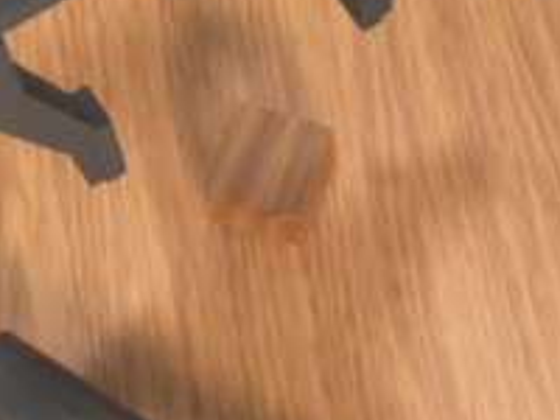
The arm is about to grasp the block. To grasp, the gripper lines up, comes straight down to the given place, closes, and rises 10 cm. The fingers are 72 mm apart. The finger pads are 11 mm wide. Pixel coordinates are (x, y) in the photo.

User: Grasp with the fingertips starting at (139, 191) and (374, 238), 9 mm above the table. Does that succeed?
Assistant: Yes
